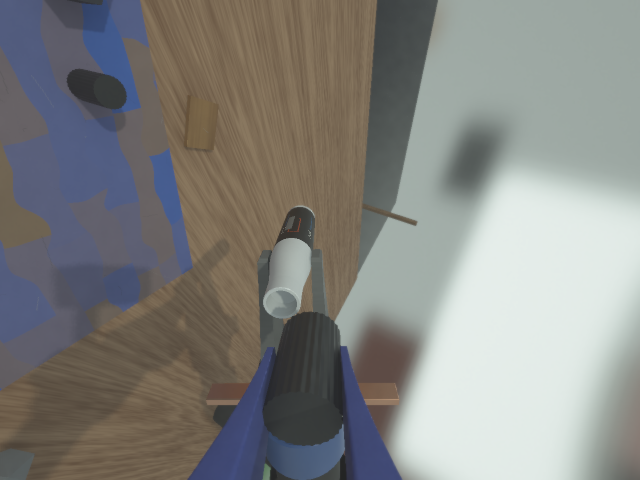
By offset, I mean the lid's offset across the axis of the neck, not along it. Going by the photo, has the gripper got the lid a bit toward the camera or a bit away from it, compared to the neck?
A bit away from the camera, 3.2 mm.

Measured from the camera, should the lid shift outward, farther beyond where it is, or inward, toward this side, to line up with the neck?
Inward

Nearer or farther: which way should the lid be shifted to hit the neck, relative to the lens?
Nearer

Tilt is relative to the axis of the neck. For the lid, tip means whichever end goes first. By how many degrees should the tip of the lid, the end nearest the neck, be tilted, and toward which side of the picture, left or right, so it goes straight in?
2° to the left

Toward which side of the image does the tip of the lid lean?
Right

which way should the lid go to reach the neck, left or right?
left

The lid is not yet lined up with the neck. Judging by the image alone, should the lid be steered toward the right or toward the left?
Toward the left
